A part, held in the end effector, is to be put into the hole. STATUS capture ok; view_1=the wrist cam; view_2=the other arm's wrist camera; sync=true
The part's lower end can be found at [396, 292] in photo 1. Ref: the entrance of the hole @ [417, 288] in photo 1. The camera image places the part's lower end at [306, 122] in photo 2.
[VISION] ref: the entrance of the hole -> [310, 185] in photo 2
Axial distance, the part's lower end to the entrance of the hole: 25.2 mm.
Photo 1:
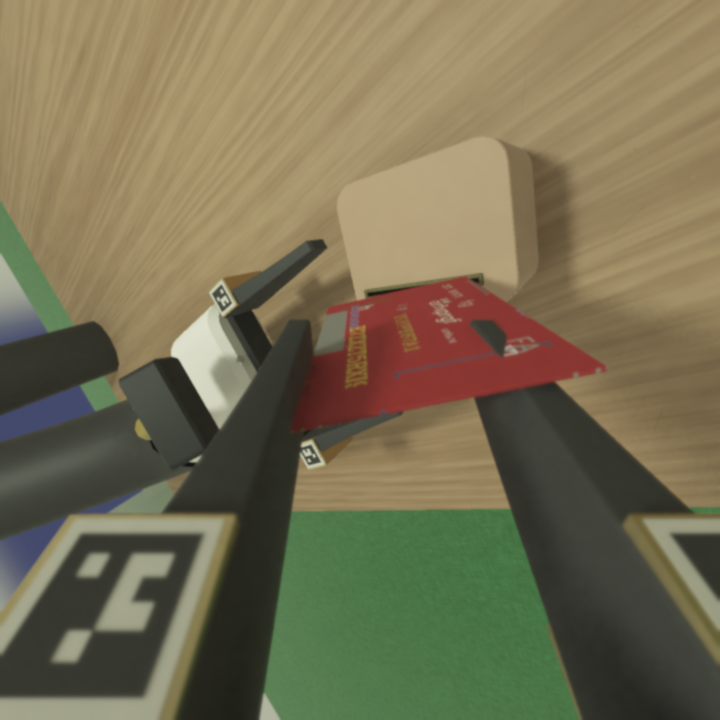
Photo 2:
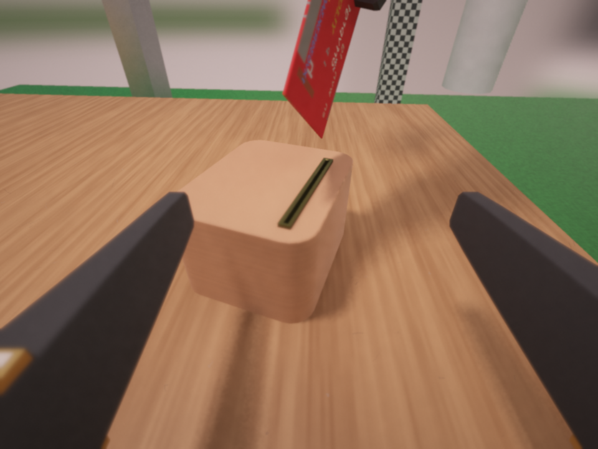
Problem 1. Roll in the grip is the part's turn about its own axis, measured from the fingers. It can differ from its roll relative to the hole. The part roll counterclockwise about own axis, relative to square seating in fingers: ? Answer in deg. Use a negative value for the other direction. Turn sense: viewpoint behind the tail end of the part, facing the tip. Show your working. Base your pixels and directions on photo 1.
Across its tip, its midline runs from [332, 307] to [461, 277]
Square in the fingers, that would run from [330, 292] to [461, 292]
So it's rolled about 13° counterclockwise
=> 13
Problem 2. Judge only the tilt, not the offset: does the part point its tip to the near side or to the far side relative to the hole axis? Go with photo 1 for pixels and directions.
far side
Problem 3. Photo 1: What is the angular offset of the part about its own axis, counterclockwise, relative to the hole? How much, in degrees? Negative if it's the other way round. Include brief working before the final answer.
Across its tip, its midline runs from [332, 307] to [461, 277]
Matched to the hole, that would run from [332, 308] to [461, 276]
So it's rolled about 1° clockwise
=> -1
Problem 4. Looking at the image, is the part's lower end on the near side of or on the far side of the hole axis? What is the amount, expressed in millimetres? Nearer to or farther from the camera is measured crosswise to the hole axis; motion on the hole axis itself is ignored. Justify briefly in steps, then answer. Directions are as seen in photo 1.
Photo 1: tip at [396, 292], hole at [417, 288]
Photo 2: tip at [306, 122], hole at [310, 185]
Let g be the gap along the axis, d the offset away from photo 1's camera, and s the offset downward in photo 1
s ≈ -2.2 mm
In photo 1 it looks 8.0 mm out along the axis: 0.46 g + 0.89 d + 0.01 s = 8.0
In photo 2 it looks 23.9 mm out along the axis: 0.87 g - 0.5 d - 0.01 s = 23.9
Solving: g = 25.2 mm, d = -4.0 mm
=> 4.0 mm to the near side
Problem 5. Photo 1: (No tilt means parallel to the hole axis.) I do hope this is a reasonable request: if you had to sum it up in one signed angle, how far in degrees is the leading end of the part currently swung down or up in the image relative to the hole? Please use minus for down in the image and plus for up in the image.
+14°
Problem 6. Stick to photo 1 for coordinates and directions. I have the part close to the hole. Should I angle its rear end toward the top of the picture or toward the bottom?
Top
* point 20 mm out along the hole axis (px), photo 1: [396, 298]
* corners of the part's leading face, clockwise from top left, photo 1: [332, 305], [461, 276], [461, 279], [332, 308]
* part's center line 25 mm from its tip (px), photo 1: [403, 309]
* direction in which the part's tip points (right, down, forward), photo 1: [0.00, -0.39, 0.92]
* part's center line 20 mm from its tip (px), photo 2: [322, 68]
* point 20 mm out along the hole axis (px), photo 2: [311, 139]
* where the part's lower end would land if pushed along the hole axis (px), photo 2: [305, 180]
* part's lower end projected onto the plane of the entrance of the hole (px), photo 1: [422, 280]
